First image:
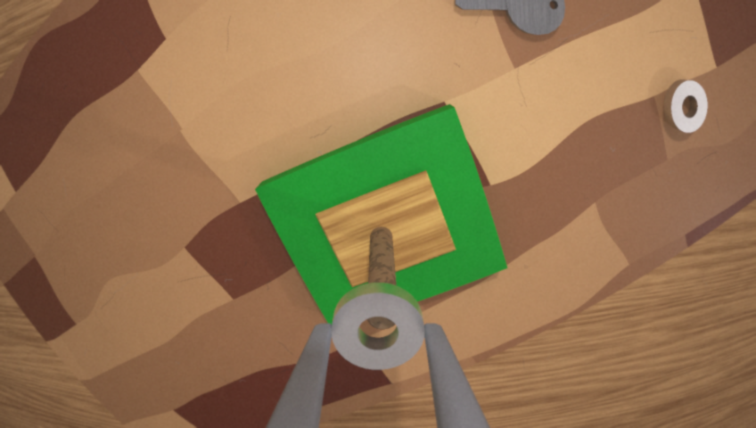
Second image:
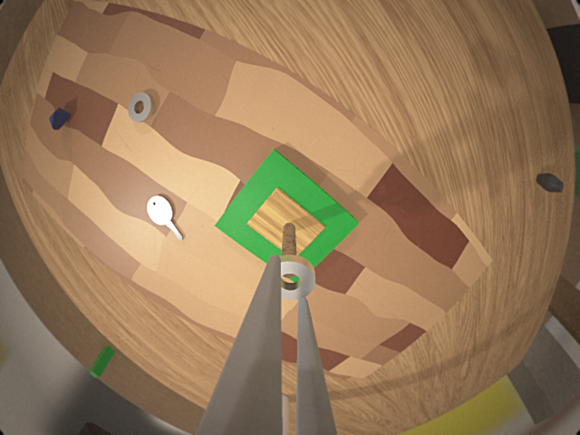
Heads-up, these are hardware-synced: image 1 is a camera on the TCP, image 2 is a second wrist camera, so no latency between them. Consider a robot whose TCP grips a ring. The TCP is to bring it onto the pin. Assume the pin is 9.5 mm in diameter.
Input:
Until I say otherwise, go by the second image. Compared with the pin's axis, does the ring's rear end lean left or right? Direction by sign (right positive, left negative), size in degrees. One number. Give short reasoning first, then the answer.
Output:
Leading end at (290, 274)
10 mm back along its center line: (289, 286)
If it were straight, that would be at (290, 286)
The difference has a component of 1.2 px left
At about 1.98 px/mm, that's 1.2 / 1.98 = 0.6 mm
Its rear end leans asin(0.6 / 10) = 3° that way, so its leading end points right
Final answer: -3
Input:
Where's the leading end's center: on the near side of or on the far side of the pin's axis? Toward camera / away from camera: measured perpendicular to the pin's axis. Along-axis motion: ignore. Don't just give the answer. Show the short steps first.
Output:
The second image: leading end at (290, 274), pin at (288, 271)
The first image: leading end at (377, 321), pin at (382, 318)
Let g be the gap along the axis, d the offset away from the second image's camera, and s the offset to the right in the second image
s ≈ 1.0 mm
In the second image it looks 1.4 mm out along the axis: 0.58 g + 0.82 d - 0.01 s = 1.4
In the first image it looks 0.9 mm out along the axis: 0.58 g - 0.39 d + 0.71 s = 0.9
Solving: g = 1.0 mm, d = 1.0 mm
Final answer: Far side
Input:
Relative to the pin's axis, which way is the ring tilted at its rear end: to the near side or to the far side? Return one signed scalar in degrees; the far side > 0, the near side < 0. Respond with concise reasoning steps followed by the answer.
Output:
If it were straight, the ring would be seen about 36° from end-on
It's seen about 38° from end-on
Its rear end leans 38 - 36 = 2° to the far side, so its leading end points to the near side
Final answer: 2
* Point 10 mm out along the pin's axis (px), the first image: (383, 339)
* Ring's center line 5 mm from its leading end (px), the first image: (378, 330)
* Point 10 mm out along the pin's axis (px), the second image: (288, 283)
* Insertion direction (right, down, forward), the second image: [0.00, -0.36, 0.93]
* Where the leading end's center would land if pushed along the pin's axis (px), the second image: (290, 273)
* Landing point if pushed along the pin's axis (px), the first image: (377, 319)
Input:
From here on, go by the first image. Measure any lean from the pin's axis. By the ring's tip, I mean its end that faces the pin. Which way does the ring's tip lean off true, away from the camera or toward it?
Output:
Away
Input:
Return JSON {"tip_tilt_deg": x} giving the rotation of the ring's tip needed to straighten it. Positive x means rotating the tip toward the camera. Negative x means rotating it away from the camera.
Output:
{"tip_tilt_deg": 4}
